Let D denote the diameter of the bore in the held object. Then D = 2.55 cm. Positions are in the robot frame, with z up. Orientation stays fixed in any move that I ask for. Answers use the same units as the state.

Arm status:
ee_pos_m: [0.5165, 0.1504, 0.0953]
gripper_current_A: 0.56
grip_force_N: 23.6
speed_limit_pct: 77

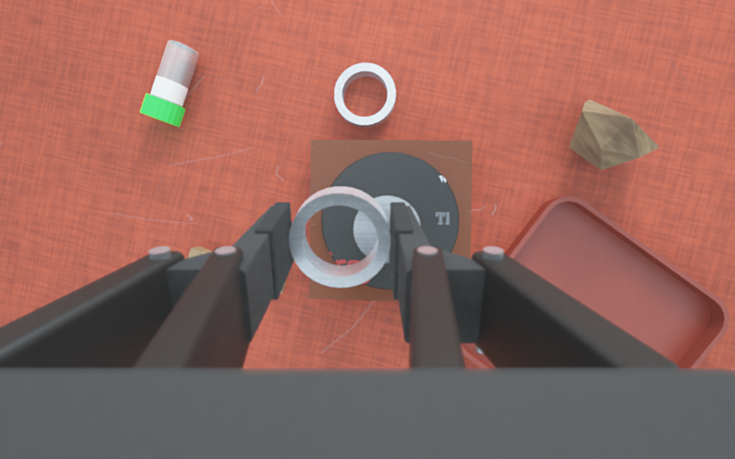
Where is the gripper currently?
[0.5165, 0.1504, 0.0953]

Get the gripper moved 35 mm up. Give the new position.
[0.5165, 0.1504, 0.1303]
